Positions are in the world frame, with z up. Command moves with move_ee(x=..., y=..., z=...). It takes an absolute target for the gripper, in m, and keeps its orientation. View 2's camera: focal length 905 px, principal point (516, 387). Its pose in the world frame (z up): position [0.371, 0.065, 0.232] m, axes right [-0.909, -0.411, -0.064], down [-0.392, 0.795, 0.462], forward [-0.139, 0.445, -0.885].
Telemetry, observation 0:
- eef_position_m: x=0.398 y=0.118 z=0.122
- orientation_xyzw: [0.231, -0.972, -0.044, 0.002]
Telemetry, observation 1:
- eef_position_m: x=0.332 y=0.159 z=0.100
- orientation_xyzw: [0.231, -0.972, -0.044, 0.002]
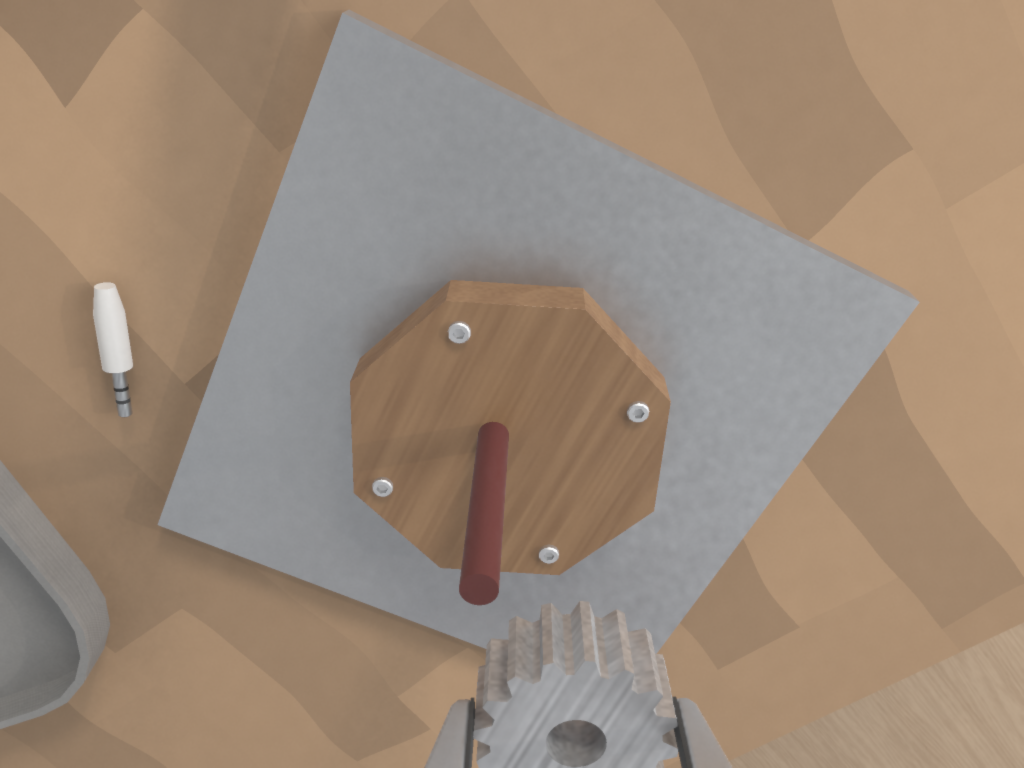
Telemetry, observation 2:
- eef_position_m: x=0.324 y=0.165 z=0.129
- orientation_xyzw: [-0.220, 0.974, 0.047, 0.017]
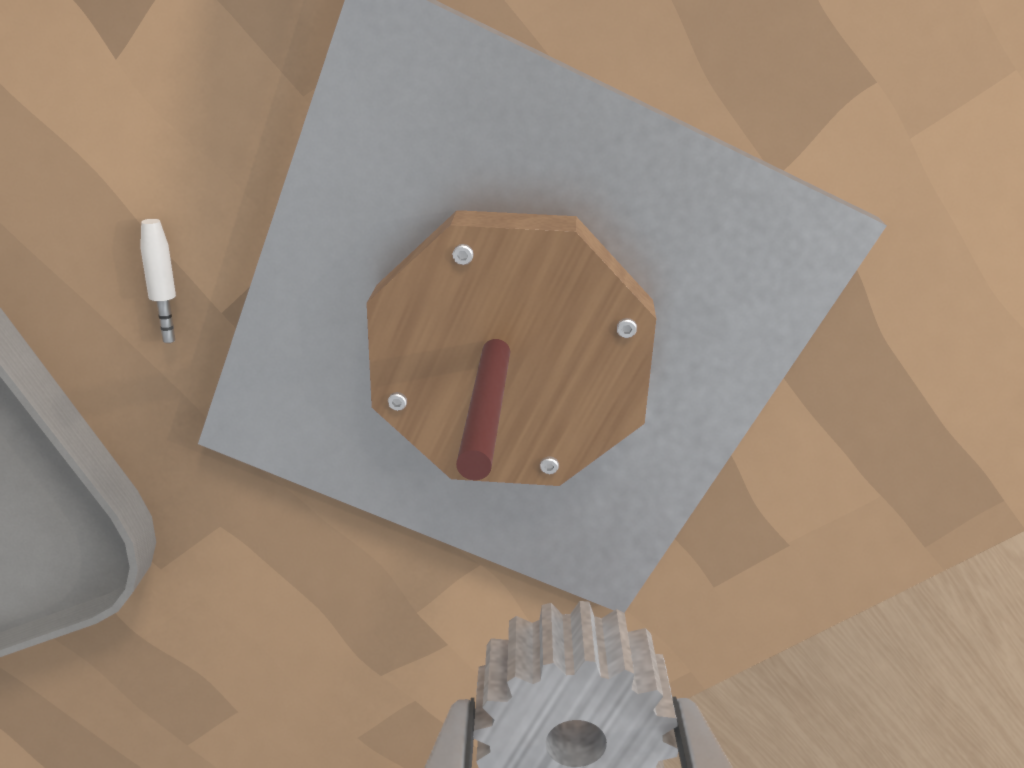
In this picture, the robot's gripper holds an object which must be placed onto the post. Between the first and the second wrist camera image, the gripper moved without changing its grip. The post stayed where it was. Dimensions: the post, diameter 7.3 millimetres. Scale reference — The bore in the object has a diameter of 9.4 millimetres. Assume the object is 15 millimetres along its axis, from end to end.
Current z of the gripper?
0.129

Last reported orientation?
[-0.220, 0.974, 0.047, 0.017]
